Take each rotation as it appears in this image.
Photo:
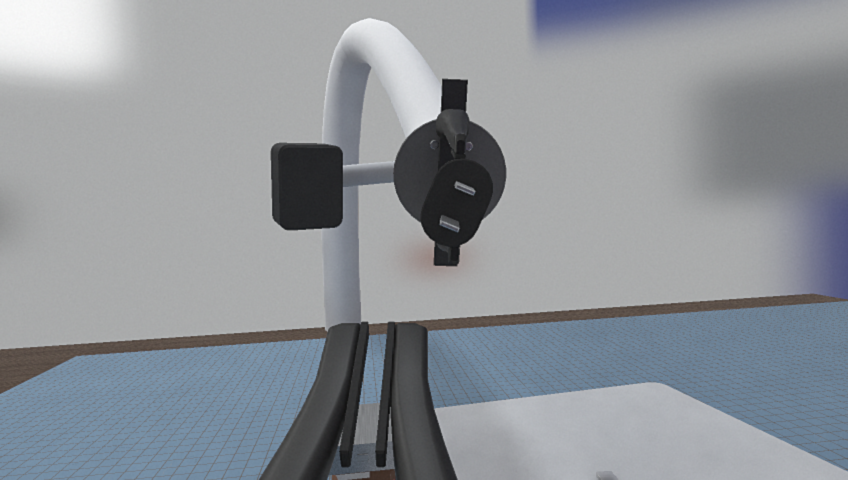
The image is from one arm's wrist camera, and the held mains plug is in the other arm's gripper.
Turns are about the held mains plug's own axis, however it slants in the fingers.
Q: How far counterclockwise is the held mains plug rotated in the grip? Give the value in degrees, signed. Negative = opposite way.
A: -20

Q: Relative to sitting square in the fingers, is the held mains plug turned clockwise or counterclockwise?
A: Clockwise
